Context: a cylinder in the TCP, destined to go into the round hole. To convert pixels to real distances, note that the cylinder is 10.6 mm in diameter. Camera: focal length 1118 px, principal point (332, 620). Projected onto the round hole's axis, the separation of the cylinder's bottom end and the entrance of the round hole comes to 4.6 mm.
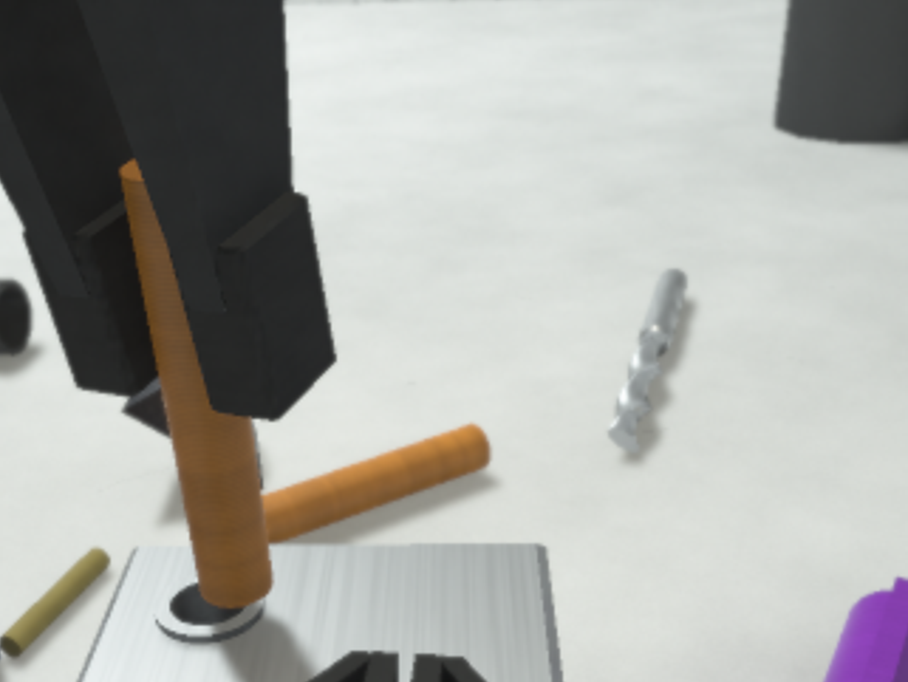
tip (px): (236, 584)
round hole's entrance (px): (208, 602)
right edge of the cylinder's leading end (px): (273, 578)
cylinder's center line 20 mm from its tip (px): (216, 463)
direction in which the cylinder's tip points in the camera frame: [0.08, 0.78, 0.62]
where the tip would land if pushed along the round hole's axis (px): (240, 610)
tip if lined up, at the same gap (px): (204, 576)
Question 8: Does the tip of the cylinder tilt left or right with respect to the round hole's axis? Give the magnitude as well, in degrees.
1 degree right
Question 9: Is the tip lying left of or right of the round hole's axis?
right
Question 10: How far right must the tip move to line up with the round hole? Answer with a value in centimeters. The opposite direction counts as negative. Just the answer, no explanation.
-0.44
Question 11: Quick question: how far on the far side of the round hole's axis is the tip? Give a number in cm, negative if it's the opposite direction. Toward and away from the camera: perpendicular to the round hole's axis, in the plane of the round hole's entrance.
-0.33
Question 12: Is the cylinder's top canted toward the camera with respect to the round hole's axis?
yes
